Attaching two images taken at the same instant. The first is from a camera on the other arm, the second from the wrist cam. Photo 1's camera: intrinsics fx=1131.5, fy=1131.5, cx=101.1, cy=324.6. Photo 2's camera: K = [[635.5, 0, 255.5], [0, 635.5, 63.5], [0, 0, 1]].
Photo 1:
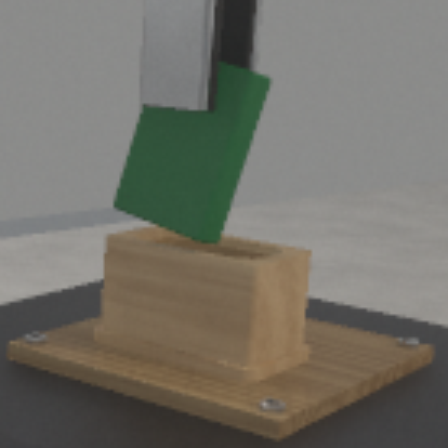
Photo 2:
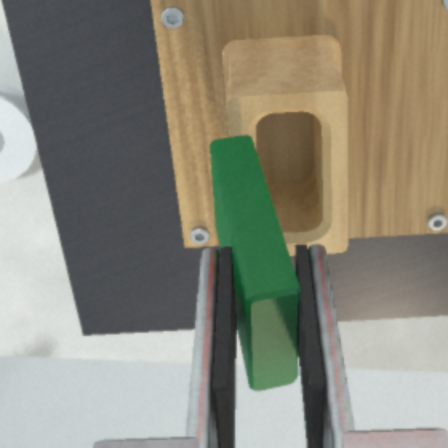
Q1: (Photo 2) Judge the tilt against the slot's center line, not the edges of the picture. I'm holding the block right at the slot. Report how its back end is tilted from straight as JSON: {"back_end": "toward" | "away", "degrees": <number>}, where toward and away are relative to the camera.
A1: {"back_end": "away", "degrees": 9}

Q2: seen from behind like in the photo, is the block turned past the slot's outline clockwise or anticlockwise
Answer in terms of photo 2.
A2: clockwise

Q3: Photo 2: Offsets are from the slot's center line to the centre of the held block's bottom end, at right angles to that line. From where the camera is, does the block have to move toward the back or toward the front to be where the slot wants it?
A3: back

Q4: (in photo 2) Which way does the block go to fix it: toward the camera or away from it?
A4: Away from the camera, 4 mm.

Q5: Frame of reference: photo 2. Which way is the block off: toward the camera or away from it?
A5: Toward the camera, 4 mm.

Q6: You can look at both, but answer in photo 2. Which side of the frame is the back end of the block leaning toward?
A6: Right

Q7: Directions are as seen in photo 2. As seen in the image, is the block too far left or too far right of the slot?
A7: Too far left

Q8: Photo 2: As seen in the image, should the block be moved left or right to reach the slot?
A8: Right

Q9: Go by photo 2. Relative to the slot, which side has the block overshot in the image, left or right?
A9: Left
